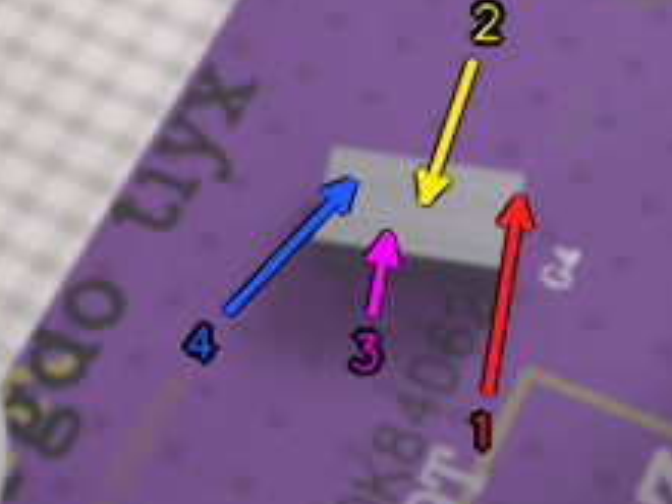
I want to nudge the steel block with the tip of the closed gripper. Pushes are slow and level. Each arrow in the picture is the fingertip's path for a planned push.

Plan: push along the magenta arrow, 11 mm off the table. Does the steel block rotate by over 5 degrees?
Yes.

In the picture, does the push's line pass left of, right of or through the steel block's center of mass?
Left of it

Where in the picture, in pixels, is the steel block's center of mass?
(417, 224)

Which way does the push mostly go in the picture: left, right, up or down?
up

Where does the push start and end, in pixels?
From (372, 312) to (387, 236)
